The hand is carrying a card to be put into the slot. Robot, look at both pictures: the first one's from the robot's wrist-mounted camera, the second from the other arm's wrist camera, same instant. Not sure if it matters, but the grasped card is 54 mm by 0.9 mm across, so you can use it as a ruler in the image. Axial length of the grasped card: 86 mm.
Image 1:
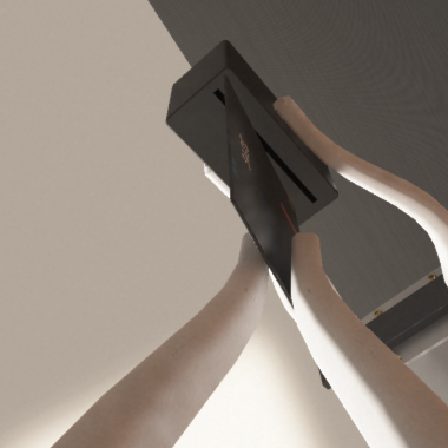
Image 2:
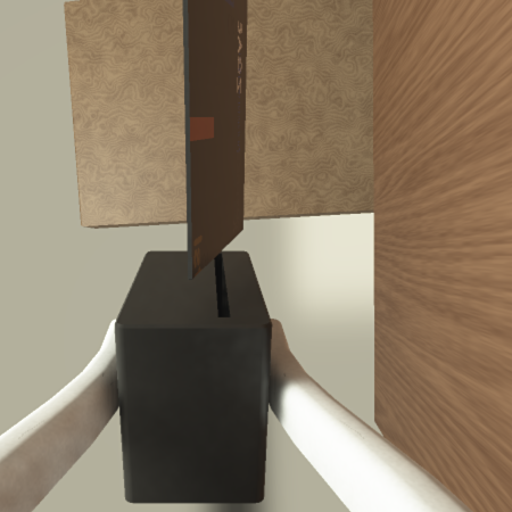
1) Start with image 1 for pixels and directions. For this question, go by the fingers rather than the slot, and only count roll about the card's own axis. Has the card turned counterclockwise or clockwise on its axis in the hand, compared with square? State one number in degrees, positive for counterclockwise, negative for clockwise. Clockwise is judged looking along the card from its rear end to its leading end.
25
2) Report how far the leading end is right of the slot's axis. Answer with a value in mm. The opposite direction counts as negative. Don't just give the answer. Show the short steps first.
Leading end at (261, 146), slot at (268, 149)
Gap along the axis ≈ 5.7 mm
Pushed straight in, it lands at (260, 139)
Its miss has a component of 6.3 px left
Scale that way ≈ 2.83 px/mm
Offset = 6.3 / 2.83 = 2.2 mm
Final answer: -2.2
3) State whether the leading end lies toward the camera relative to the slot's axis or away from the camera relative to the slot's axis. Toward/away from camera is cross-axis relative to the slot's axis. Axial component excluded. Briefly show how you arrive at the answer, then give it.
Image 1: leading end at (261, 146), slot at (268, 149)
Image 2: leading end at (220, 250), slot at (220, 278)
Let g be the gap along the axis, d the offset away from image 1's camera, and s the offset to the right in image 1
s ≈ -2.2 mm
In image 1 it looks -1.7 mm out along the axis: 0.39 g + 0.92 d + 0.01 s = -1.7
In image 2 it looks 6.7 mm out along the axis: 0.97 g - 0.23 d - 0.12 s = 6.7
Solving: g = 5.6 mm, d = -4.2 mm
Final answer: Toward
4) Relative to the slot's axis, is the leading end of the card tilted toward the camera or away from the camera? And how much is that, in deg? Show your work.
Leading end at (261, 146)
50 mm back along its center line: (274, 217)
If it were straight, that would be at (274, 216)
The difference has a component of 1.4 px away from the camera
At about 3.22 px/mm, that's 1.4 / 3.22 = 0.4 mm
Its rear end leans asin(0.4 / 50) = 0° that way
Final answer: 0°
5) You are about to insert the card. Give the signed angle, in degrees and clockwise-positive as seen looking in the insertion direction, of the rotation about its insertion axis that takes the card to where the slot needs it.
-14°
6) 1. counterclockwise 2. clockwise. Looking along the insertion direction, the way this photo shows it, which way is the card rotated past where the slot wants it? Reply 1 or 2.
2
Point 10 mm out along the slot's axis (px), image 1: (271, 161)
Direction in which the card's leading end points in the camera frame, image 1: [-0.12, -0.55, 0.83]
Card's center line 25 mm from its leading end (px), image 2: (221, 140)
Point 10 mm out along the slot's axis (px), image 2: (220, 236)
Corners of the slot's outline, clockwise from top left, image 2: (213, 253), (222, 253), (230, 317), (218, 317)
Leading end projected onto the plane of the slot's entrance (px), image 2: (220, 273)
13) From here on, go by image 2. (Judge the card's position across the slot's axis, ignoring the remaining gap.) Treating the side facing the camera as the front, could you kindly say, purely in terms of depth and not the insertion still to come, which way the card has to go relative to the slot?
Toward the front
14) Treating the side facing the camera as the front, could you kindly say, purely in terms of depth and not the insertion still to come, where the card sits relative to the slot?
Behind it
